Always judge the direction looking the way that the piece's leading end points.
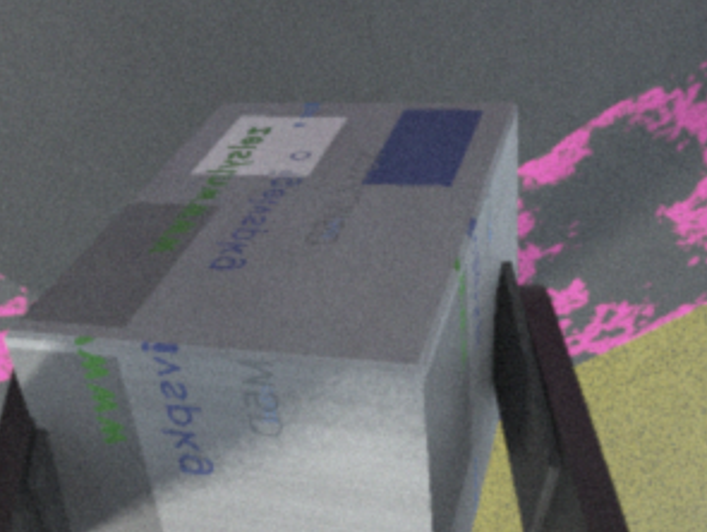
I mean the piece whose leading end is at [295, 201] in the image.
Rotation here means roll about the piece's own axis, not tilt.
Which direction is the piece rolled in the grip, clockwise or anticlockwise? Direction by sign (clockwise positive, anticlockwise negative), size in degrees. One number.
-19
